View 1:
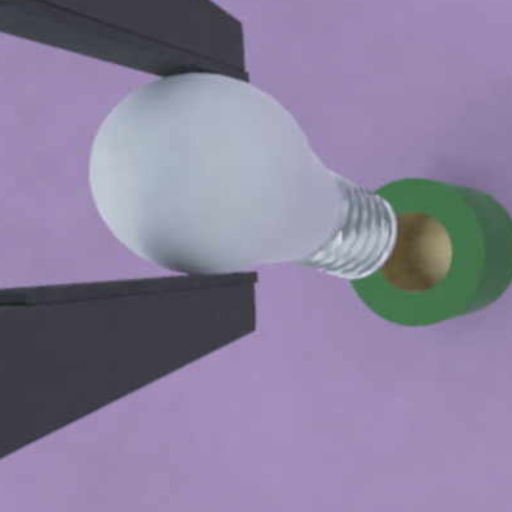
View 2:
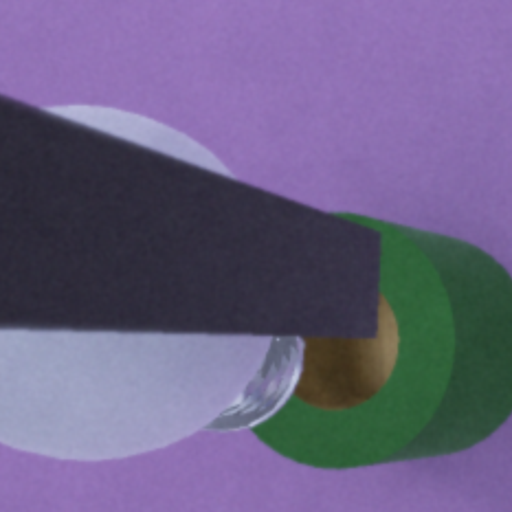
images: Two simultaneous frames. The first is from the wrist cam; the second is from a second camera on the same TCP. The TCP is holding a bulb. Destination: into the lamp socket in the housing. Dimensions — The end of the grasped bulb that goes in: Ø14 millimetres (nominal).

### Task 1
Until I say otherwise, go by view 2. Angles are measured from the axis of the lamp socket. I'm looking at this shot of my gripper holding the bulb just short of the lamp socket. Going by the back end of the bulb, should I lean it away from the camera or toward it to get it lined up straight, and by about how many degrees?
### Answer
Away from the camera, 15°
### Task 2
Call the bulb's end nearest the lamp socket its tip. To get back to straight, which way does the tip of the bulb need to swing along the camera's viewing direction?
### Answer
Toward the camera
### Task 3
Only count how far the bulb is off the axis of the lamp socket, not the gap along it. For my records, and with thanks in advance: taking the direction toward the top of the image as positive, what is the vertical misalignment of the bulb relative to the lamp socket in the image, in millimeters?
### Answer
-2.0 mm
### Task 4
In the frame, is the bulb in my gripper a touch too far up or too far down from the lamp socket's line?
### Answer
down
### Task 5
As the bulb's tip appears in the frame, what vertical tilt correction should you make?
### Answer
Tip tilted up
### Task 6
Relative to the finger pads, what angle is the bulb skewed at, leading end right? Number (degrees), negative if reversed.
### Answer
-15
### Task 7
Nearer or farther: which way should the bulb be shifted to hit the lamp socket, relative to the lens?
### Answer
Farther
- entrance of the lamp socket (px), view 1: [413, 252]
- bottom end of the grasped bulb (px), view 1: [360, 236]
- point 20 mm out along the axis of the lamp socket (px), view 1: [362, 255]
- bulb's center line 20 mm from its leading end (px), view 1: [265, 198]
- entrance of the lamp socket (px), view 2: [333, 340]
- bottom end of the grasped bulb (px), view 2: [226, 357]
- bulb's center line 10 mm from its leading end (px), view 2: [188, 337]
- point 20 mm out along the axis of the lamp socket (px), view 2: [225, 335]
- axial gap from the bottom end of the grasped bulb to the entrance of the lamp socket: 24.2 mm
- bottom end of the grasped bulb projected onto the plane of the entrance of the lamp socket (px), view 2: [358, 360]
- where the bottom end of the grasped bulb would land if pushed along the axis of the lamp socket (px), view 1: [422, 236]
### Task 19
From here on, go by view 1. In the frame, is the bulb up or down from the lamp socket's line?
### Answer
It's up from the line in the frame.
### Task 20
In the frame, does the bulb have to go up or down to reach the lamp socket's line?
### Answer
It has to go down in the frame.
